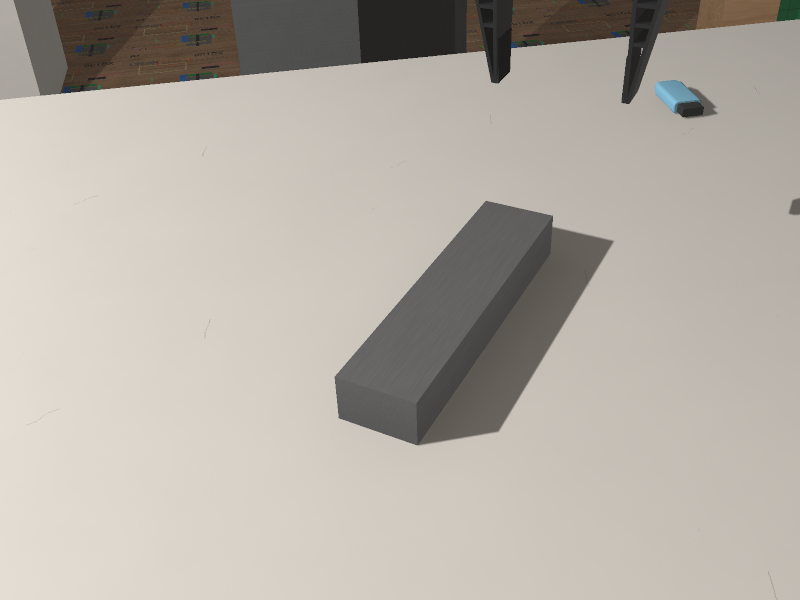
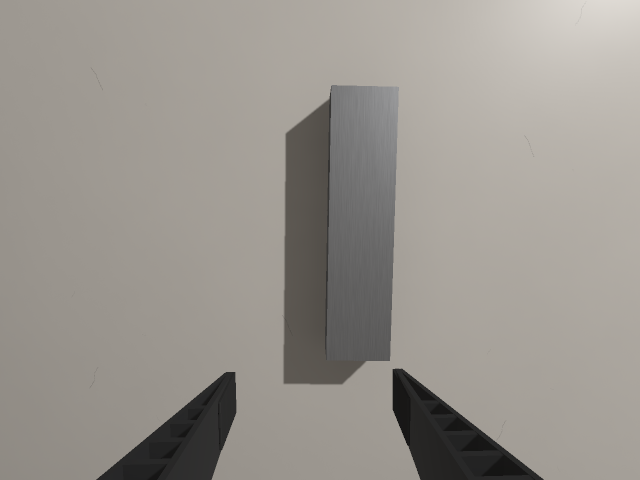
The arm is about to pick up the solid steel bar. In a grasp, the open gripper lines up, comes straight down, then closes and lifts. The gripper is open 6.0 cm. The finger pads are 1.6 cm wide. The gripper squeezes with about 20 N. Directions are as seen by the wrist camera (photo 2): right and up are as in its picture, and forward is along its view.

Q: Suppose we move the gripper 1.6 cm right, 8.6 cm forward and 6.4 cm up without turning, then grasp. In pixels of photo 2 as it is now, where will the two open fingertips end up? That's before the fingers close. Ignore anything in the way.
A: (293, 230) and (389, 229)

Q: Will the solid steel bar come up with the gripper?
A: No
